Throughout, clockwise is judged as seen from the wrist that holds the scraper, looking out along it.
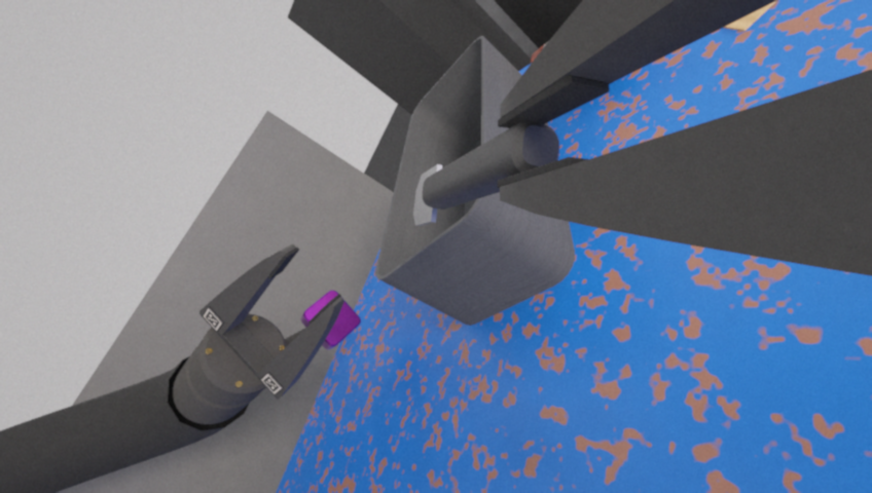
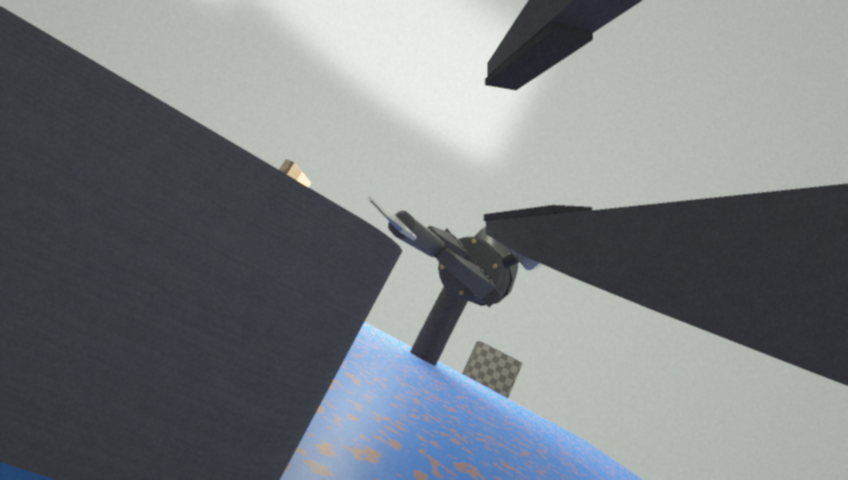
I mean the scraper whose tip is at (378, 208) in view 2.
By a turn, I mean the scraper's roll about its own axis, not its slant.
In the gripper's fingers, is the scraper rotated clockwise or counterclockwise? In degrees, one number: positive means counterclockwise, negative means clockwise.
-7
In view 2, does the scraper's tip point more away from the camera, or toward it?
toward
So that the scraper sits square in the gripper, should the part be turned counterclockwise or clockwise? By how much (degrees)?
counterclockwise, 7°
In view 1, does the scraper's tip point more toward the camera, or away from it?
away
